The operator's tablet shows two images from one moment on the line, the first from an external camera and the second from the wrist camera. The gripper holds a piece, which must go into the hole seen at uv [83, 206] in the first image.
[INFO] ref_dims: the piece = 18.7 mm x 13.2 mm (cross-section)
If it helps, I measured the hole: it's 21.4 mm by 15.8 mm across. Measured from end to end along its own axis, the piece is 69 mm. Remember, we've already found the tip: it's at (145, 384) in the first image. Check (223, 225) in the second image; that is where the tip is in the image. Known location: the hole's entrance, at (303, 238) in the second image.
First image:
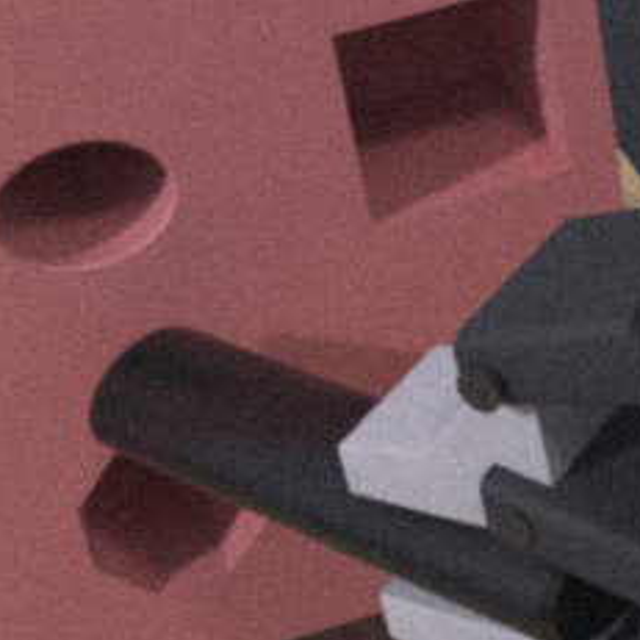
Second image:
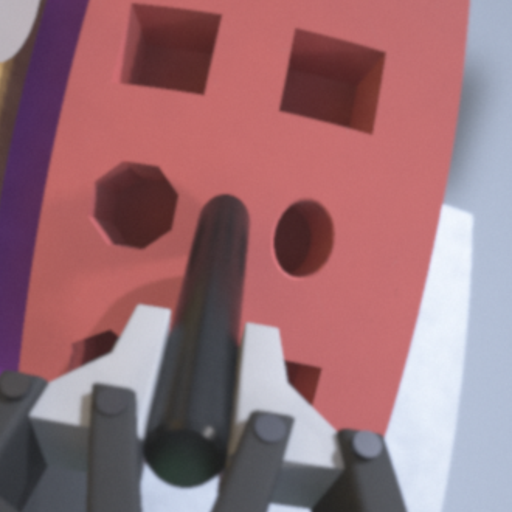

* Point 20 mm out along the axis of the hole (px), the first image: (98, 286)
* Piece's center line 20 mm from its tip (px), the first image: (258, 431)
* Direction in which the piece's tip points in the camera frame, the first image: [-0.72, -0.16, 0.67]
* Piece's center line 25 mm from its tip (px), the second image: (213, 284)
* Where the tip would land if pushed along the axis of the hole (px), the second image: (223, 226)
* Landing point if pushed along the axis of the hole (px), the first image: (138, 352)

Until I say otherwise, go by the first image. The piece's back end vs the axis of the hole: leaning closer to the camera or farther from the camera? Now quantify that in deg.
4° closer

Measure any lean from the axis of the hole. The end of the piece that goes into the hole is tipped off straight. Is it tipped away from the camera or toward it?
away

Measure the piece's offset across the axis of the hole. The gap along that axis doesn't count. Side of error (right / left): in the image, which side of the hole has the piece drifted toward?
Right

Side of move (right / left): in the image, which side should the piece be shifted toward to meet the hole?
Left

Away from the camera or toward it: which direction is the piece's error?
Away from the camera.

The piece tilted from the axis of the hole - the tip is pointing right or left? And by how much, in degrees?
34° left

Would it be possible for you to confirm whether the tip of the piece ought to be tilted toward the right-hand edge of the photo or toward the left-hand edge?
It ought to be tilted toward the right-hand edge.

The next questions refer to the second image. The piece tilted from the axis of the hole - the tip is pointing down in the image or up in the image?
Up

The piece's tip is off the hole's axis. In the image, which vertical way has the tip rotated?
Up
